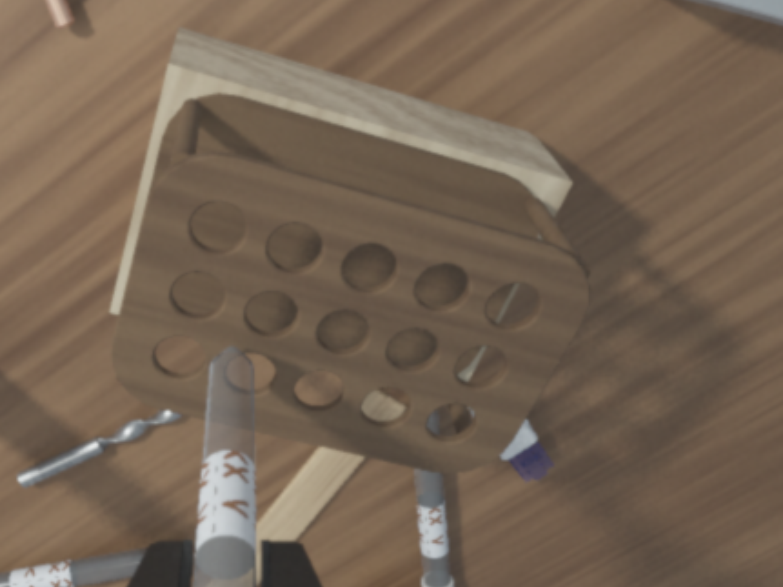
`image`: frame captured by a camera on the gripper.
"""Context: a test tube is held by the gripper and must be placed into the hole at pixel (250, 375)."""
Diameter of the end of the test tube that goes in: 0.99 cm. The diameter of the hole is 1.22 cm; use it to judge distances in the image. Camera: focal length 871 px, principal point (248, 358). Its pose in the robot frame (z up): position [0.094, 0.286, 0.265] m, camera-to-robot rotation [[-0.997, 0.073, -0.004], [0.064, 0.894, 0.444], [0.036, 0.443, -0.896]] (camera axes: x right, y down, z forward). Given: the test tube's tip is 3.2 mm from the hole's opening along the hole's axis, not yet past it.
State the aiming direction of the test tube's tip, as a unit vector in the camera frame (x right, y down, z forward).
[0.00, -0.51, 0.86]
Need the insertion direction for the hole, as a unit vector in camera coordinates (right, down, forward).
[0.00, -0.55, 0.83]
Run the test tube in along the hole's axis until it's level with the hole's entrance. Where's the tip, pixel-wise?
(232, 342)
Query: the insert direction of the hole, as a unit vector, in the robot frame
[-0.04, -0.12, -0.99]
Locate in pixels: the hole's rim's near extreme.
(250, 354)
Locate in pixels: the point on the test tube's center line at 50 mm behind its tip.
(228, 488)
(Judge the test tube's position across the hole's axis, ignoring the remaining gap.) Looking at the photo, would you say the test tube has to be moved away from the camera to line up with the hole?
Yes
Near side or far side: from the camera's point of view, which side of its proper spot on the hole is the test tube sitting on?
Near side
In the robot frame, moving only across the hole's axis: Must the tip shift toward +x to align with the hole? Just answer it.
No
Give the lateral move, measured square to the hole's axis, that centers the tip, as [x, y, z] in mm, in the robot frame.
[-3.6, 9.6, -1.0]
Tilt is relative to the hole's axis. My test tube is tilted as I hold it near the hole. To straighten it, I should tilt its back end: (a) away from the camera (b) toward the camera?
a
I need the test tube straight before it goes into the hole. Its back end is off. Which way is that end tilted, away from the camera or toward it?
Toward the camera.
